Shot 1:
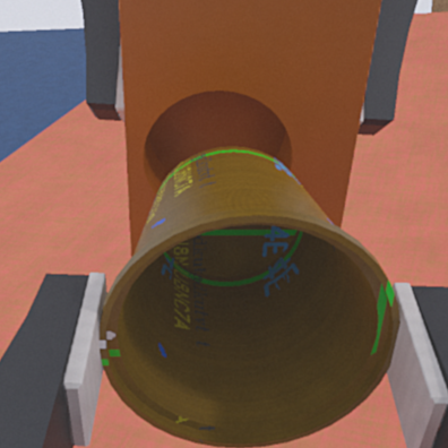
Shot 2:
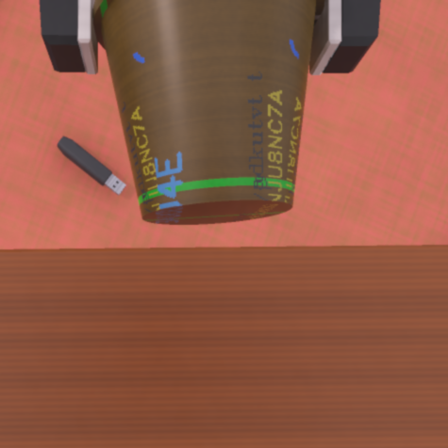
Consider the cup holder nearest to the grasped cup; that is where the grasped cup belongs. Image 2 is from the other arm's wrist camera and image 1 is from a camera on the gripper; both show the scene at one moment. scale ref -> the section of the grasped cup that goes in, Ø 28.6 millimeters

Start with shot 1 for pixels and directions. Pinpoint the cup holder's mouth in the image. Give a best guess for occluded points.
[217, 161]
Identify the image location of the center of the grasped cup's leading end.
[228, 216]
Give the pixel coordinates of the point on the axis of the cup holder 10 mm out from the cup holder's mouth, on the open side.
[217, 185]
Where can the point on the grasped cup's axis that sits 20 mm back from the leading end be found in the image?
[237, 276]
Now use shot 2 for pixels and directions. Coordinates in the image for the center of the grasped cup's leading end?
[216, 214]
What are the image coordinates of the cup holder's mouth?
[228, 308]
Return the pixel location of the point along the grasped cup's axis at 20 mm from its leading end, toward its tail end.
[210, 107]
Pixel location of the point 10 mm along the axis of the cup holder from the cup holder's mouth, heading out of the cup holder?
[228, 256]
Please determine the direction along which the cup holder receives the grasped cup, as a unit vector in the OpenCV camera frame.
[0.01, 1.00, 0.00]
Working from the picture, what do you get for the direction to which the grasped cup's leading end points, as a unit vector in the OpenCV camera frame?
[0.06, 1.00, 0.07]
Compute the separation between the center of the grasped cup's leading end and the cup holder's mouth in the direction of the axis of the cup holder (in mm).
18.4
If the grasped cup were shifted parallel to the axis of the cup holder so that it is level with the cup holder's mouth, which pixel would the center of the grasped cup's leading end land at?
[217, 309]
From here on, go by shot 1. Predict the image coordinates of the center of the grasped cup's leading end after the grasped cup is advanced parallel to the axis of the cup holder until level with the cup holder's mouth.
[226, 168]
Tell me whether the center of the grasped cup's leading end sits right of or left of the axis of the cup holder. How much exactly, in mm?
1.8 mm right
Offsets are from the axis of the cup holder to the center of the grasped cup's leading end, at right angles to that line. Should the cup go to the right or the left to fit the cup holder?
It should go to the left.
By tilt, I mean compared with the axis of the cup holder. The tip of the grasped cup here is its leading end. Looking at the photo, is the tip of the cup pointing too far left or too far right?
It's pointing too far left.
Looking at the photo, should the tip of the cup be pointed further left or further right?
It should be pointed further right.
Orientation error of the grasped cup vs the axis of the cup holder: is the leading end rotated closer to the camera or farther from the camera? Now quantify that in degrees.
4° farther
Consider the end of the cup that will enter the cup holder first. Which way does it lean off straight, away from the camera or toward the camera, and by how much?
Away from the camera, 4°
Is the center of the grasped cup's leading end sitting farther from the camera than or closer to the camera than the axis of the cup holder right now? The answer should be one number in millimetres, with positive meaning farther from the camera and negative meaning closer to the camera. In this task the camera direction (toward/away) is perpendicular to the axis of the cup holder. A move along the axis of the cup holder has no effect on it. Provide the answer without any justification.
1.9
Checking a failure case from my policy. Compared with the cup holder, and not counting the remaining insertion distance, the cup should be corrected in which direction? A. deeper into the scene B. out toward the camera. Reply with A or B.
B
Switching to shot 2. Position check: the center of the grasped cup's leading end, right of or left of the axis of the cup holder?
left
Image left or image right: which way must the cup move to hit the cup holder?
Image right
